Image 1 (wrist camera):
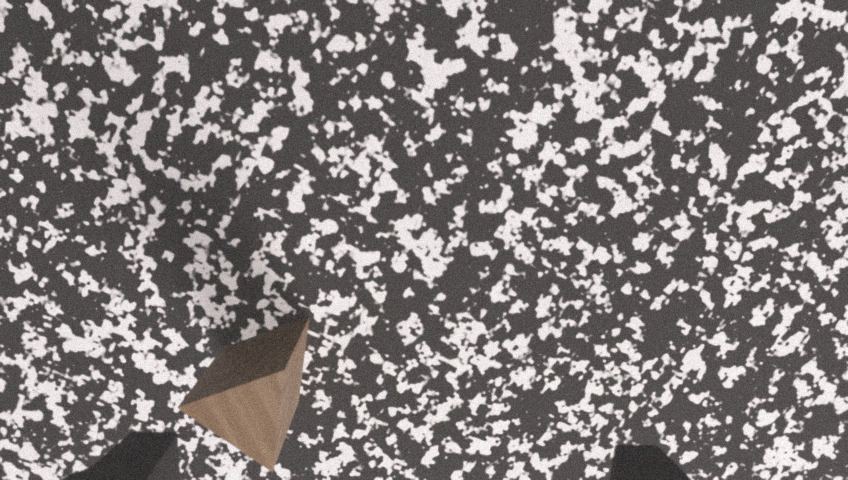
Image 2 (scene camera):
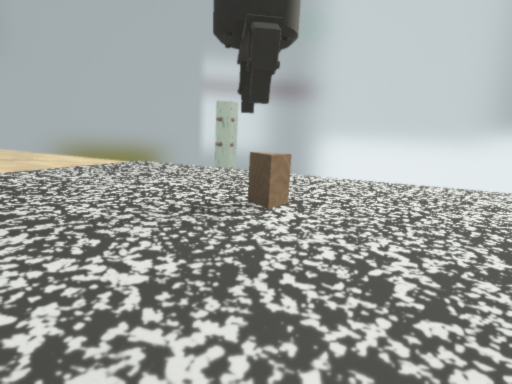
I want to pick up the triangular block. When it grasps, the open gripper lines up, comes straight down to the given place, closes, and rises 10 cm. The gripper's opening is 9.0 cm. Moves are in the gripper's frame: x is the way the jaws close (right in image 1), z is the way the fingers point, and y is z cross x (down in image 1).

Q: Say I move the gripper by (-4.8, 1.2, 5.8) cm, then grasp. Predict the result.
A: It's held firmly, and lifts cleanly.

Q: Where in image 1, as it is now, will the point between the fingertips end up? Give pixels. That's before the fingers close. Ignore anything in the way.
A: (247, 374)

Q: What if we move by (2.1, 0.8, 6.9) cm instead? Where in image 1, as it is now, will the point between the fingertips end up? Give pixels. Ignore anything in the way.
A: (466, 355)

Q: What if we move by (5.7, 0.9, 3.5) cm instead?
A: (606, 416)

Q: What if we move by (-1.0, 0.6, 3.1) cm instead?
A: (361, 408)

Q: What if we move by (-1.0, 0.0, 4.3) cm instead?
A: (364, 367)
